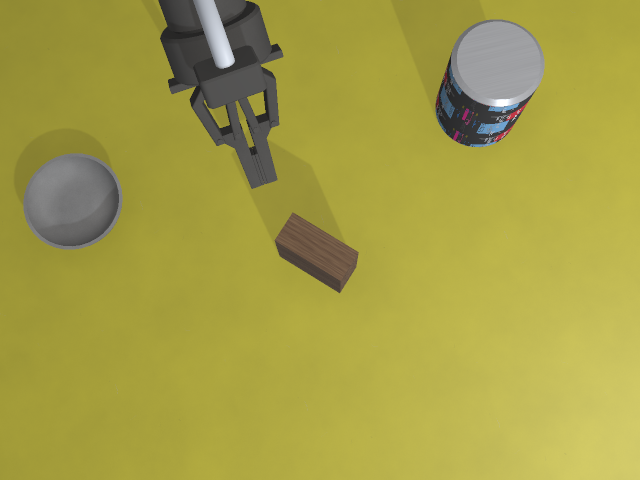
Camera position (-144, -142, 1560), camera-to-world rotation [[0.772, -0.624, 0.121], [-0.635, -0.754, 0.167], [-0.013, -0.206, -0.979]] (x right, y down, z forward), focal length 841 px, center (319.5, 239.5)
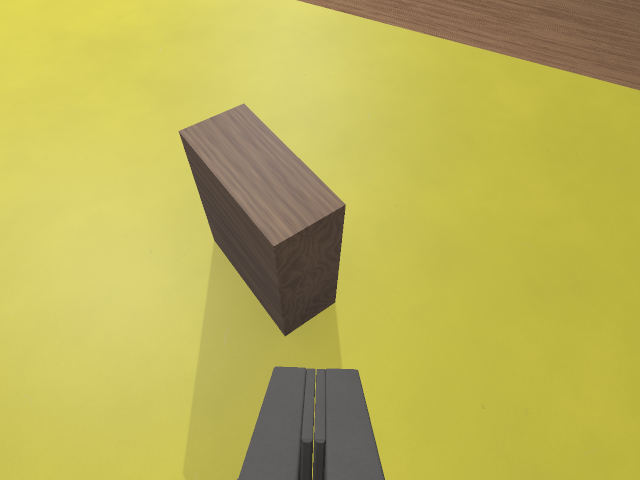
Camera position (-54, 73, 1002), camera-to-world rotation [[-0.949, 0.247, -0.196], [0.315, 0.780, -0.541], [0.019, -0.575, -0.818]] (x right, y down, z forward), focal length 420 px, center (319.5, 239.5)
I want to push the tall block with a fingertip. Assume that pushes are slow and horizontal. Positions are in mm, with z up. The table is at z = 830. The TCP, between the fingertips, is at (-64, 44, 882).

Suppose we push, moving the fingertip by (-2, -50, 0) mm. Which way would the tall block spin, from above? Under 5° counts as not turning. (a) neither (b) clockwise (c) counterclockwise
a

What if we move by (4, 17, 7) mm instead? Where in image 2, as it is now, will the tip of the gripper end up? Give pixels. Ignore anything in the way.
(319, 466)

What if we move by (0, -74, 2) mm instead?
(252, 197)

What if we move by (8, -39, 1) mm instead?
(254, 283)

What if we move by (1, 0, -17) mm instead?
(310, 413)
